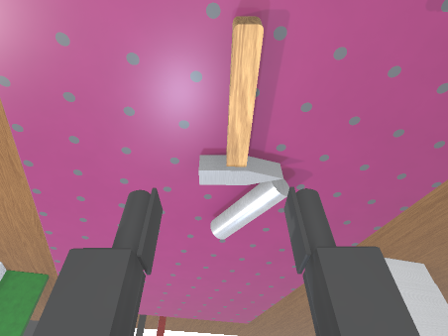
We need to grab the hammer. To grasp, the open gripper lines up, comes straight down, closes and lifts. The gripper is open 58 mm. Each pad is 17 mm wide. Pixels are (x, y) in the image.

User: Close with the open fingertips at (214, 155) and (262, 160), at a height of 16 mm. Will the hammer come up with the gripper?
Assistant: Yes.
